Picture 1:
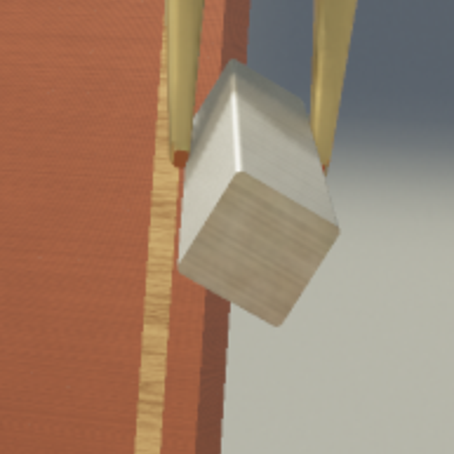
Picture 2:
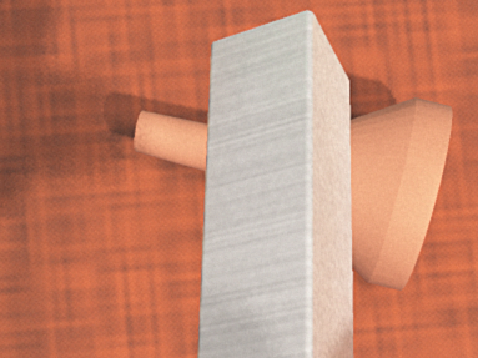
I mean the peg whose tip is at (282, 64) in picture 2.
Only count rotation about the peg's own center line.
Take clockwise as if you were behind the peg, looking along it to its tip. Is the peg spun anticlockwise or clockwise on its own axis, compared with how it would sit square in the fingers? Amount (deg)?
Anticlockwise, 25°
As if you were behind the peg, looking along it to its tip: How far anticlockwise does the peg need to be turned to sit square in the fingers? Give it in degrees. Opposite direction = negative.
-25
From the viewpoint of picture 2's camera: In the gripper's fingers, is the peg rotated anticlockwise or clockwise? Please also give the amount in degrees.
Anticlockwise, 25°
